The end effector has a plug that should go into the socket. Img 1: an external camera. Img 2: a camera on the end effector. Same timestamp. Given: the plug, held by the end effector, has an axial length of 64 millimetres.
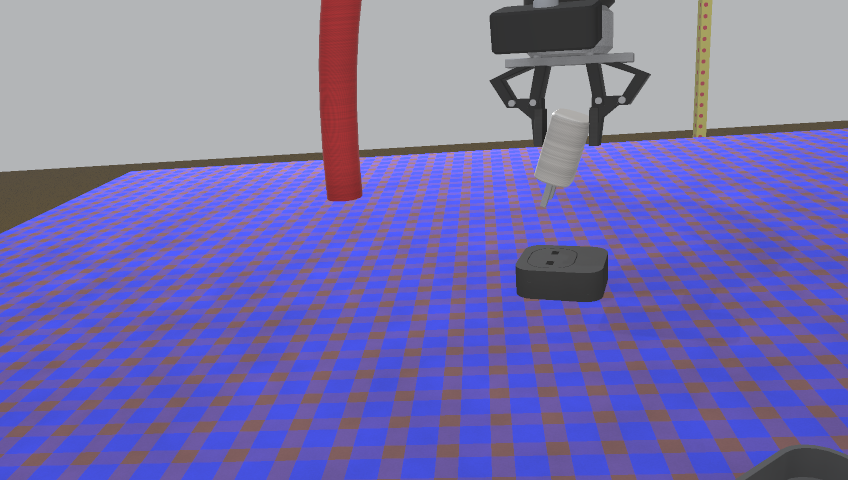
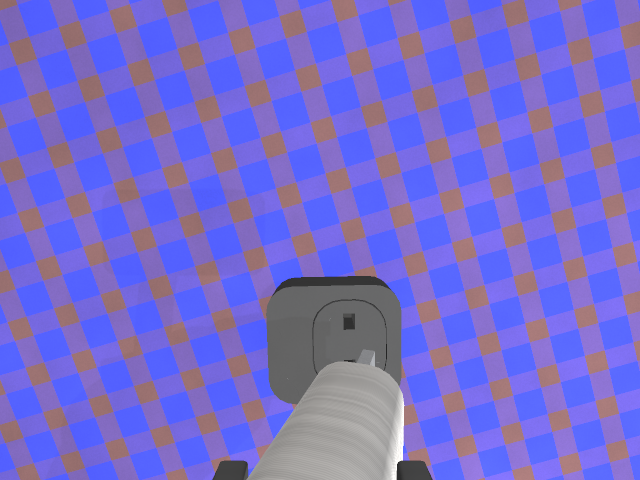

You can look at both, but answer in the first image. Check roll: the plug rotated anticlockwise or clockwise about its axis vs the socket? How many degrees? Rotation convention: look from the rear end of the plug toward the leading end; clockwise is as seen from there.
clockwise, 1°

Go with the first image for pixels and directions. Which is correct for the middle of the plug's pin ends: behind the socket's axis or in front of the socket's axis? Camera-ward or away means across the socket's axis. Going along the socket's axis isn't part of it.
in front

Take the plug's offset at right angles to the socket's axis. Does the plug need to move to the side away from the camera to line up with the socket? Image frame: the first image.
Yes

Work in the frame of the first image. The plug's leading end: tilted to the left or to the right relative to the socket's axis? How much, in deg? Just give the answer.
left, 17°

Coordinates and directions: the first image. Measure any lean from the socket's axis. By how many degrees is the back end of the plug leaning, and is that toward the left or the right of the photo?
17°, toward the right.

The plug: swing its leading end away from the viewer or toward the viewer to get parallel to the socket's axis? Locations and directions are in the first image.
toward

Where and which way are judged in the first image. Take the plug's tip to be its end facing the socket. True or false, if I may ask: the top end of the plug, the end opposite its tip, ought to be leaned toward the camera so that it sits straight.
False

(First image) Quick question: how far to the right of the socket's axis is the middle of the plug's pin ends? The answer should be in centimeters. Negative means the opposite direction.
-0.35
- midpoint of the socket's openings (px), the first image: (552, 257)
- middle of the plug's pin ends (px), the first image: (546, 202)
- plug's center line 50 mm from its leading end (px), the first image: (566, 135)
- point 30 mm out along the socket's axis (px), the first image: (551, 218)
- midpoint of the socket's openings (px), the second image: (349, 344)
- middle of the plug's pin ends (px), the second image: (368, 390)
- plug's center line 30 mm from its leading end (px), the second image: (347, 451)
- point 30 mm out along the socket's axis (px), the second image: (355, 376)
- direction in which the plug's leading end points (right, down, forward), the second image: [0.31, -0.10, 0.95]
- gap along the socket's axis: 4.27 cm
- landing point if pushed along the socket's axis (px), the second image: (356, 341)
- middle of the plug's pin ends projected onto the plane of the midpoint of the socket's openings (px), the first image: (547, 258)
